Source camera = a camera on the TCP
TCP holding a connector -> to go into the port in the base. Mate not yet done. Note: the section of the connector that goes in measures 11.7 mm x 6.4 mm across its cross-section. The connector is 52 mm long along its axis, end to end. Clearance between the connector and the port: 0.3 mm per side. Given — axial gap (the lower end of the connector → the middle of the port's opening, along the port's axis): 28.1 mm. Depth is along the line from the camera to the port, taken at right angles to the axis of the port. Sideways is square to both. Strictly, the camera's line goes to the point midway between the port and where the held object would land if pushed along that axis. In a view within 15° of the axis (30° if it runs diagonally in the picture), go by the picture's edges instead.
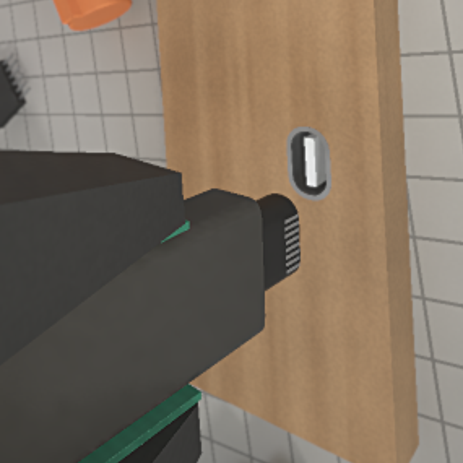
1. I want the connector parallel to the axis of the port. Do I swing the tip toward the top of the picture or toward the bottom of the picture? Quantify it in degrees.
Up, 4°

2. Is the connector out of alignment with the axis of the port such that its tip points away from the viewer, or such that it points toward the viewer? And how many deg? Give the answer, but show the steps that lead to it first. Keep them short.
If it were straight, the connector would be seen about 37° from end-on
It's seen about 39° from end-on
Its tail end leans 39 - 37 = 2° away from the viewer, so its tip points toward the viewer
Final answer: Toward, 2°

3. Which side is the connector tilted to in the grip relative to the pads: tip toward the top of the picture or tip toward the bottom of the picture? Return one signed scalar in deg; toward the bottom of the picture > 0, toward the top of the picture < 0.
3

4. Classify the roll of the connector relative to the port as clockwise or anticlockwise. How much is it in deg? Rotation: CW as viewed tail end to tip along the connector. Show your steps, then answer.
Across its tip, its midline runs from (280, 193) to (283, 272)
Matched to the port, that would run from (280, 193) to (283, 272)
So it's rolled about 0°
Final answer: 0°

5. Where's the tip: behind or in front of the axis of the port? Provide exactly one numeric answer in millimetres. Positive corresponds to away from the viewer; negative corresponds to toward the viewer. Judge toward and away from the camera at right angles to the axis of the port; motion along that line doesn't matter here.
-7.0

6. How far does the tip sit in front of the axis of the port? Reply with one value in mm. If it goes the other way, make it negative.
7.0

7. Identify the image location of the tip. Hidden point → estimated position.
(281, 232)

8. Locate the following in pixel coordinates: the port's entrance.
(308, 163)

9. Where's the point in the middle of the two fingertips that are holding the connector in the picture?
(162, 292)

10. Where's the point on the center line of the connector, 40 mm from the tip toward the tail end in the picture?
(63, 351)

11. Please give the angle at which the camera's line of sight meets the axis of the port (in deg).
32°

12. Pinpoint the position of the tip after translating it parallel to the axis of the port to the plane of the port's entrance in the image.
(357, 177)

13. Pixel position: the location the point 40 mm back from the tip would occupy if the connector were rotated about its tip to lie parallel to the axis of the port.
(83, 377)

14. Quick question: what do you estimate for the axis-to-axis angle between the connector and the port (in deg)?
5°
